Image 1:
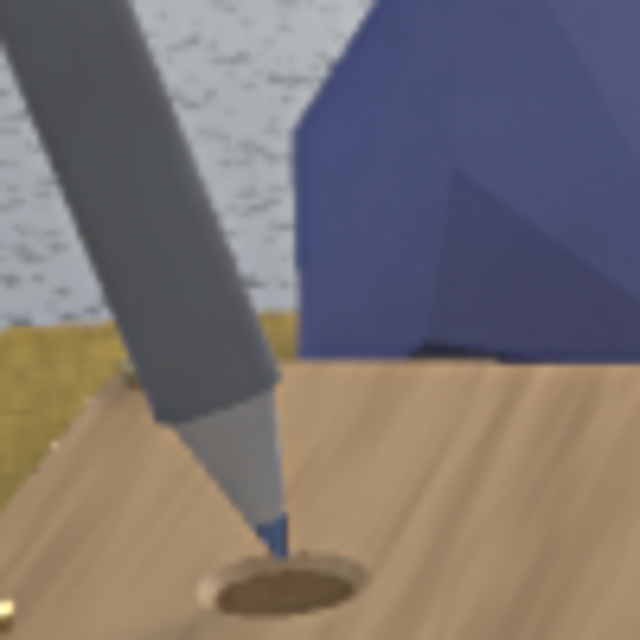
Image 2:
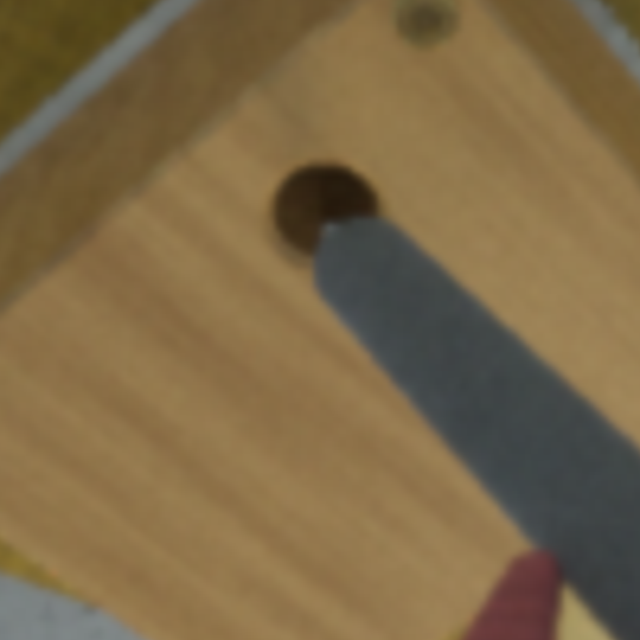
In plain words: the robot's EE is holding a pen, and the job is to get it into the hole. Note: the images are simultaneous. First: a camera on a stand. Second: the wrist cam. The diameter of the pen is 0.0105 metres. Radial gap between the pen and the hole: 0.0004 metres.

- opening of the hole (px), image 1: [283, 584]
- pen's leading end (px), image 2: [326, 227]
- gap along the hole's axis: 2.2 mm
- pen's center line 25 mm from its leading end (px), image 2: [402, 306]
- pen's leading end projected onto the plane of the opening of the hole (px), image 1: [286, 583]
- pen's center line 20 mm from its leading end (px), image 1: [188, 324]
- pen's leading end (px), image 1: [283, 557]
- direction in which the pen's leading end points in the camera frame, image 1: [0.30, 0.90, 0.31]

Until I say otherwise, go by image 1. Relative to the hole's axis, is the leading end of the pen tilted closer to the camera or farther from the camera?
closer

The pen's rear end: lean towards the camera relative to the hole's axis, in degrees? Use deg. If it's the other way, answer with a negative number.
-11
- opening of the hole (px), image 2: [326, 216]

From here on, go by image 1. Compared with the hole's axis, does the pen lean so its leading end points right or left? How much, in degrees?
15° right

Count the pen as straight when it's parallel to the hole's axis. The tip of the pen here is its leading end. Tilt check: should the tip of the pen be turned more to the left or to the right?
left
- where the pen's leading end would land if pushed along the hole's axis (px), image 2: [327, 218]
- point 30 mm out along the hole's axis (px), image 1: [244, 227]
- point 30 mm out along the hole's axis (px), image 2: [321, 357]
